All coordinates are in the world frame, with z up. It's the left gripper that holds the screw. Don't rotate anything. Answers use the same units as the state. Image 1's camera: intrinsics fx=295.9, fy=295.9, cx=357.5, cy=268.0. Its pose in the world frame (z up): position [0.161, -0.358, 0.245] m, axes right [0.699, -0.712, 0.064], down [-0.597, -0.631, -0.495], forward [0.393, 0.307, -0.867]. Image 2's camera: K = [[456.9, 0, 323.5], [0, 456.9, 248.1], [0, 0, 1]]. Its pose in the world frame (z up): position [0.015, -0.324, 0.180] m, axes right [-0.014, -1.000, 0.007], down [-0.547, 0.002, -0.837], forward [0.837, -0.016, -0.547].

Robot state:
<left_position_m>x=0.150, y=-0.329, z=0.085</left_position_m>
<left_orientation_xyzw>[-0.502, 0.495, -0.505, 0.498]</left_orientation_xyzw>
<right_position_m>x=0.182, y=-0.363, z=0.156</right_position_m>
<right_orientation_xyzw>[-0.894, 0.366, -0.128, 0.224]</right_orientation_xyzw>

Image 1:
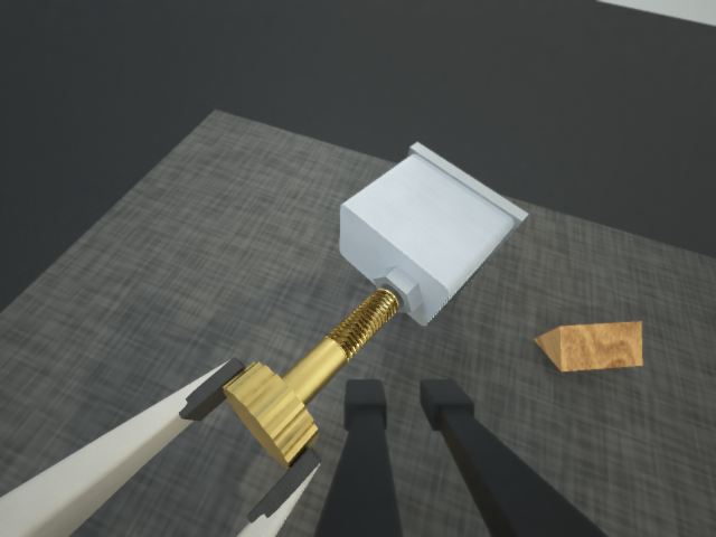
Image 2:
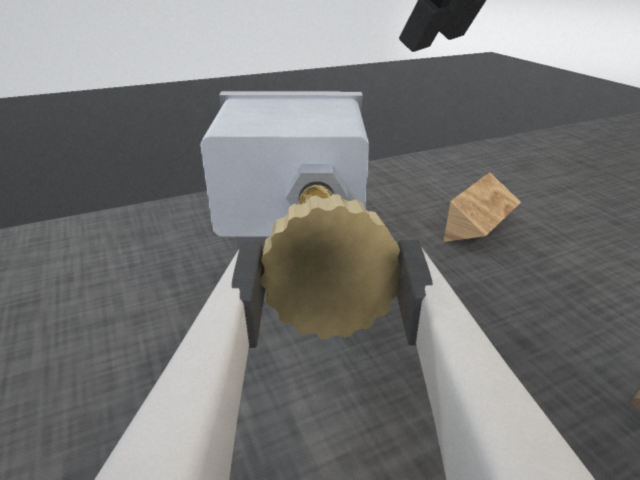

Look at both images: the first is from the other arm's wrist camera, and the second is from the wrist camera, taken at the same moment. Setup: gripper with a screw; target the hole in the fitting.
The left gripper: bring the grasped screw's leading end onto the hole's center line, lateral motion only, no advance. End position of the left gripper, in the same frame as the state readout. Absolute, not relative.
x=0.150, y=-0.329, z=0.085
